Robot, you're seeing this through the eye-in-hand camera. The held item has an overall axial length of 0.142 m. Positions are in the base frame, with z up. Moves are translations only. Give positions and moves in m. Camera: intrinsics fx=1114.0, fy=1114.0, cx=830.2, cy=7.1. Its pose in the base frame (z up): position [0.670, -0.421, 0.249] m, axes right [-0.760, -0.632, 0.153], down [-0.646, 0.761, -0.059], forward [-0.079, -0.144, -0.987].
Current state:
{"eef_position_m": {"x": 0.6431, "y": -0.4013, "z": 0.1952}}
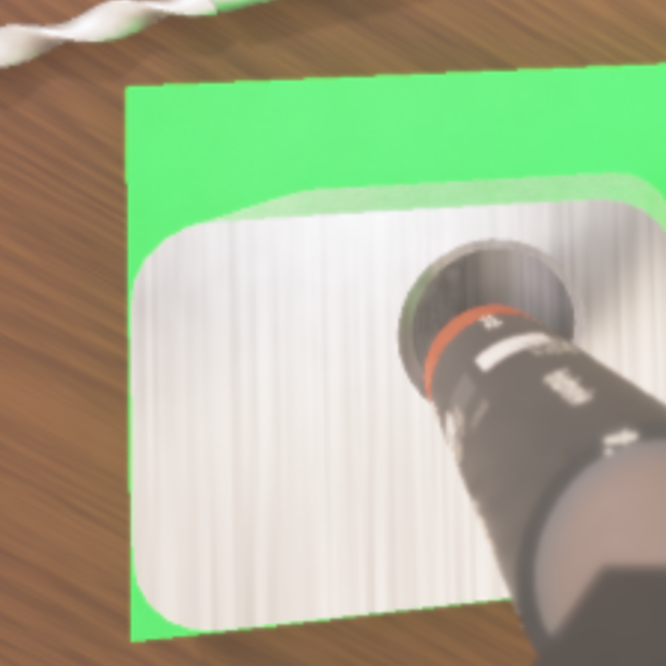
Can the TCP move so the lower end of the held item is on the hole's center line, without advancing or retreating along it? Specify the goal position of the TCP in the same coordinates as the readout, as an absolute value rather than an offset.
{"x": 0.6463, "y": -0.4048, "z": 0.1952}
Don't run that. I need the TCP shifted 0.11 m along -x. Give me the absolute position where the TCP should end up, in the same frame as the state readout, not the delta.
{"x": 0.5331, "y": -0.4013, "z": 0.1952}
